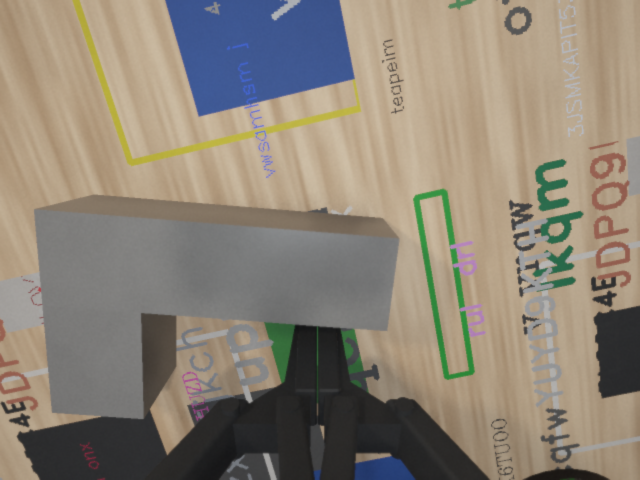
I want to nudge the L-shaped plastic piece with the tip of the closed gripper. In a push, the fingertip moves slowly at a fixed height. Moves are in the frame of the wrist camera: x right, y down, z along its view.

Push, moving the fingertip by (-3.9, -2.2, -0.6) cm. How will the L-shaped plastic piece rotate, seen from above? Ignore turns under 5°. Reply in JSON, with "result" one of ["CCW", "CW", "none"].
{"result": "CCW"}
